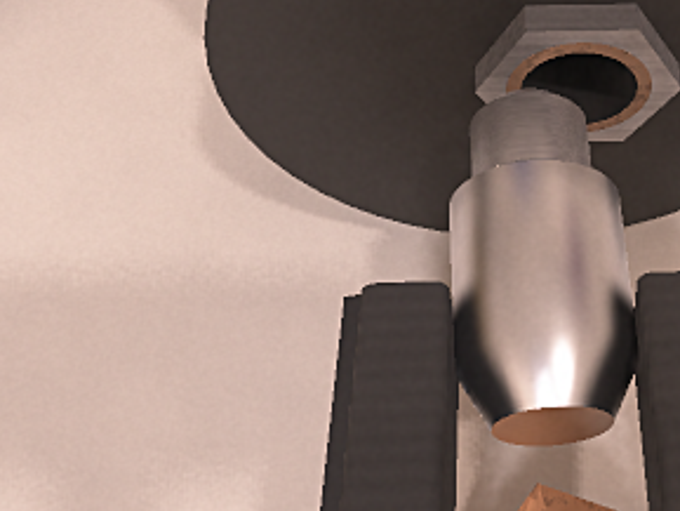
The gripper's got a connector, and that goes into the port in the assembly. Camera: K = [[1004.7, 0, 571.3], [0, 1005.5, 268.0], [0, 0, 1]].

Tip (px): (527, 113)
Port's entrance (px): (578, 90)
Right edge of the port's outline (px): (637, 87)
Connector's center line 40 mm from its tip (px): (551, 409)
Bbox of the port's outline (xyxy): [520, 52, 637, 124]
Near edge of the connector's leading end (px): (524, 88)
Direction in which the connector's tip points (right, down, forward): [-0.09, -0.89, 0.45]
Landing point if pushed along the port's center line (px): (526, 93)
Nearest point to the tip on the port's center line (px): (580, 110)
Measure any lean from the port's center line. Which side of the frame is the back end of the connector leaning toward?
Right
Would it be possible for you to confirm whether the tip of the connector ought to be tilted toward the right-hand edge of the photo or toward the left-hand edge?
It ought to be tilted toward the right-hand edge.
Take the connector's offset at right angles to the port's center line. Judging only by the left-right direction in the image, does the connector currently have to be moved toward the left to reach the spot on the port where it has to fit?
No
